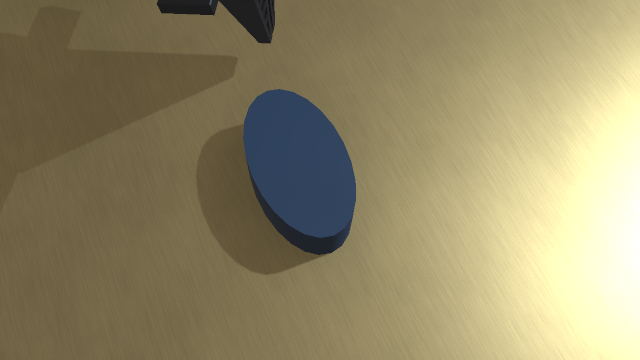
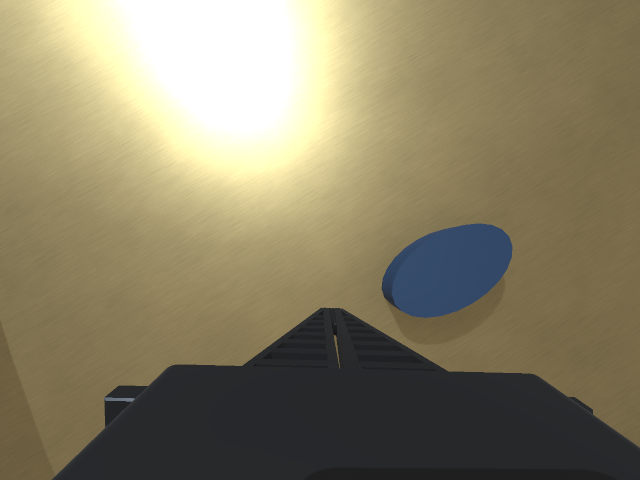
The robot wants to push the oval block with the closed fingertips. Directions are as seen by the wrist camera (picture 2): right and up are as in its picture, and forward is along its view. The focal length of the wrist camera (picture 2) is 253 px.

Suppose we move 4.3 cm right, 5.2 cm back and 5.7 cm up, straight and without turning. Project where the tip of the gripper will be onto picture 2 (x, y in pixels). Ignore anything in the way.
[434, 216]

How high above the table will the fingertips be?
7.7 cm

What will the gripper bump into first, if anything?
Nothing
